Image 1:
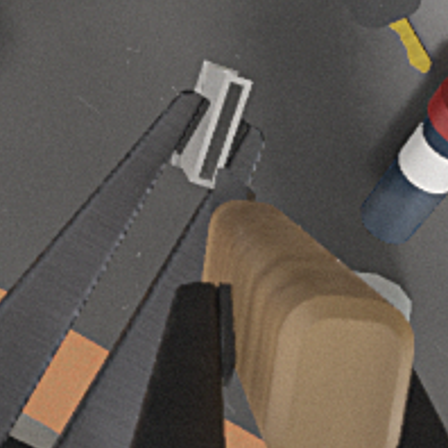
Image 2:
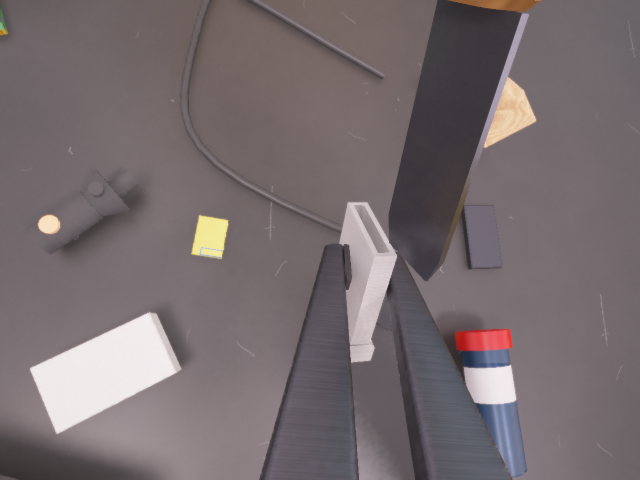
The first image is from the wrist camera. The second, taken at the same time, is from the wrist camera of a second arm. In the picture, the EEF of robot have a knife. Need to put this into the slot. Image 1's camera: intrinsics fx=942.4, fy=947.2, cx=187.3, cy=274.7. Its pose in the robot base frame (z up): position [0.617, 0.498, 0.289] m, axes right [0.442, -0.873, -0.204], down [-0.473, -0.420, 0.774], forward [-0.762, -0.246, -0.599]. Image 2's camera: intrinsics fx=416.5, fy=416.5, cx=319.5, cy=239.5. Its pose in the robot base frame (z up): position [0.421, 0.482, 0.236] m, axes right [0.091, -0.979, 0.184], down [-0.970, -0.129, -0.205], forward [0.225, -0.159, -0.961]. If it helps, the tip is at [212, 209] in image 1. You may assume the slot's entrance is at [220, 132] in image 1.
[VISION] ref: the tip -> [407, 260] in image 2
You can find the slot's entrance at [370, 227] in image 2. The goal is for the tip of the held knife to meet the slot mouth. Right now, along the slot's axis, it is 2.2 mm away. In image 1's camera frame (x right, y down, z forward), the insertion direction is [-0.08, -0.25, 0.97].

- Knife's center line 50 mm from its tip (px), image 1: [235, 242]
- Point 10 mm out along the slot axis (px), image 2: [377, 199]
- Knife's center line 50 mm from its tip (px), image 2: [460, 69]
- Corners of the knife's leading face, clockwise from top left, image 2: [389, 242], [391, 242], [427, 280], [425, 281]
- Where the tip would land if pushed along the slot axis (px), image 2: [405, 266]
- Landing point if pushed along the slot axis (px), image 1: [211, 207]
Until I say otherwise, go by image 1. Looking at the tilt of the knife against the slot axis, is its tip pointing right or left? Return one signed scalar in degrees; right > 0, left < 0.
+0.8
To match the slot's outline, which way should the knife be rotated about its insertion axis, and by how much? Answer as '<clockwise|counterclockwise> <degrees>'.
clockwise 11.2
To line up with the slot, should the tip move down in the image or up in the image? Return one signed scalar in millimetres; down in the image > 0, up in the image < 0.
-19.4
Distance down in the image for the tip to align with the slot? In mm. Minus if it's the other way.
-19.4
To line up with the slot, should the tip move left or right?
Right
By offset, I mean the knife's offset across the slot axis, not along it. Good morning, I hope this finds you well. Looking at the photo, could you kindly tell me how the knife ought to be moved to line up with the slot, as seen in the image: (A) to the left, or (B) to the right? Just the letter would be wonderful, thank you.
B
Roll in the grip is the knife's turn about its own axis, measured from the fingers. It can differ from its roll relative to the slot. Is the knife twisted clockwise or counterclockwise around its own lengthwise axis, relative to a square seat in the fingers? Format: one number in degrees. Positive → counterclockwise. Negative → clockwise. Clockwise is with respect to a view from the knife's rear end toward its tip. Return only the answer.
0.0
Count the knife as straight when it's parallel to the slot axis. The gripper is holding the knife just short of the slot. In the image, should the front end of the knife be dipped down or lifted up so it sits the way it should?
up
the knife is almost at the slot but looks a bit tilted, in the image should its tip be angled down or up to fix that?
its tip should be angled up.
